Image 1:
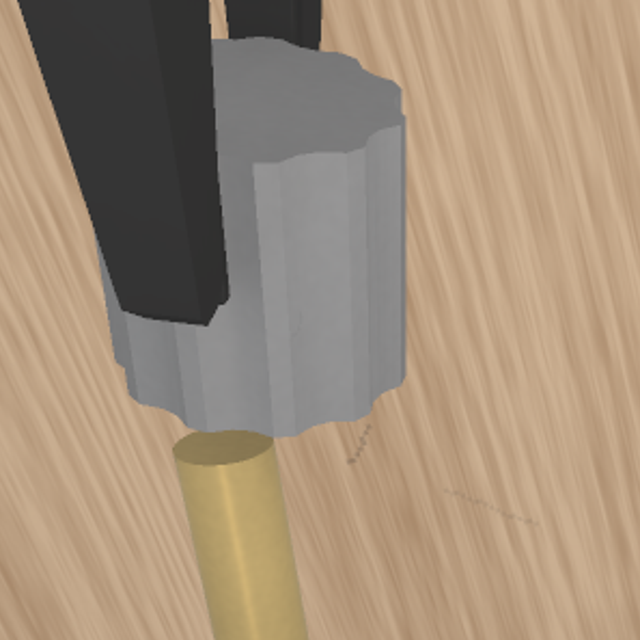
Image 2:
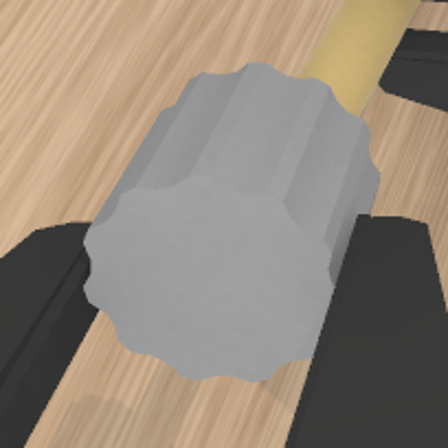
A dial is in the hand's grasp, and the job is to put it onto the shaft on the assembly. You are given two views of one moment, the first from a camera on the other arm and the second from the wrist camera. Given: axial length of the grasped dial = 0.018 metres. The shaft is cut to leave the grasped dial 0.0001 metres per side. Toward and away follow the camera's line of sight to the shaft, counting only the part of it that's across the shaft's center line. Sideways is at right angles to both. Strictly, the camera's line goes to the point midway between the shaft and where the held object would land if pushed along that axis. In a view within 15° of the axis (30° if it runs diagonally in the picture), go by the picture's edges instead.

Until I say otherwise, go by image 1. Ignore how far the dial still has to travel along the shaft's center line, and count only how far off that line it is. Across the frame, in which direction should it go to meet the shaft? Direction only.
left

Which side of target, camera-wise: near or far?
Near.

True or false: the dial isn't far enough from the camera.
True

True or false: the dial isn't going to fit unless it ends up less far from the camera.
False

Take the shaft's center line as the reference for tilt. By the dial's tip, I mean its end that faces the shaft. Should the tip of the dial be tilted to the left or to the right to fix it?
The tip should be tilted to the right.

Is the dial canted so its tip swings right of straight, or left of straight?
Left

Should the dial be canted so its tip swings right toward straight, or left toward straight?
Right

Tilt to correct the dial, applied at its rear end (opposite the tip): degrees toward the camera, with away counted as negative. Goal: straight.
-11°

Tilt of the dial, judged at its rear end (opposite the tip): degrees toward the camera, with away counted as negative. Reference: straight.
11°

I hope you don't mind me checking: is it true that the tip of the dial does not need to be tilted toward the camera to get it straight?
No
